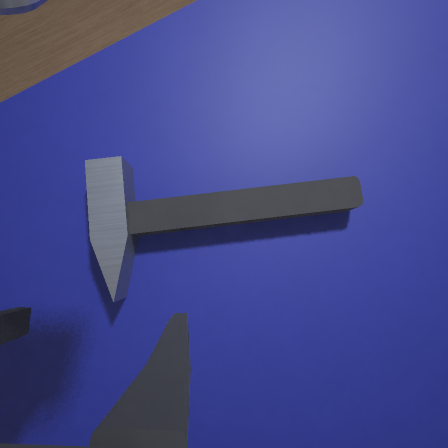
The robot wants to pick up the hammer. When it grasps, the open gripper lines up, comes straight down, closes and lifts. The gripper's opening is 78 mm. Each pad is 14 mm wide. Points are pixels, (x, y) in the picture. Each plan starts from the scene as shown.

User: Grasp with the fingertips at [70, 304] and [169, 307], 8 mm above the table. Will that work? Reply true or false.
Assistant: false

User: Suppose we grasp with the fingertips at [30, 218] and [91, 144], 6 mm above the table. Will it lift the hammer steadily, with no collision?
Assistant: No

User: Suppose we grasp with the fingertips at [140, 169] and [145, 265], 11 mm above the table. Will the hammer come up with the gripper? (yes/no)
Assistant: yes
